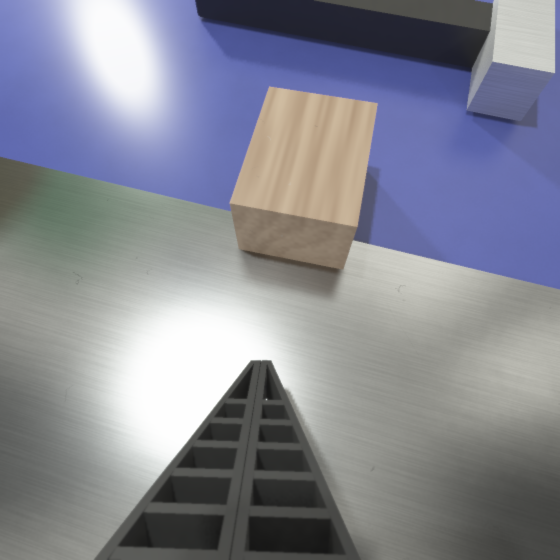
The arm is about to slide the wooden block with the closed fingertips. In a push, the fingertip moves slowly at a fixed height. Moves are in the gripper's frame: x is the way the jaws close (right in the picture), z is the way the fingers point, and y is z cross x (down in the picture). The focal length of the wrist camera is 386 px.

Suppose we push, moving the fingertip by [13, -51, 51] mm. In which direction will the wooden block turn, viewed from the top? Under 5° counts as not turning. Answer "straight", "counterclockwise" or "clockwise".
straight
